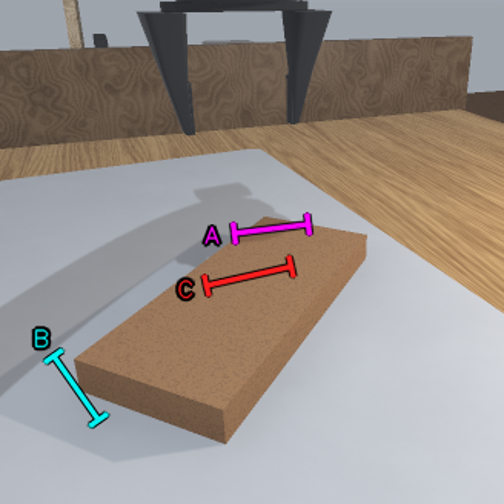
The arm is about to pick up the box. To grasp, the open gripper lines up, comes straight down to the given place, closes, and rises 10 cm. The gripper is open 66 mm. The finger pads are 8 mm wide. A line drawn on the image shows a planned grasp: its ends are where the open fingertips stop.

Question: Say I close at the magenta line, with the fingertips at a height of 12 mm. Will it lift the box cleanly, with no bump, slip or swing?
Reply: No
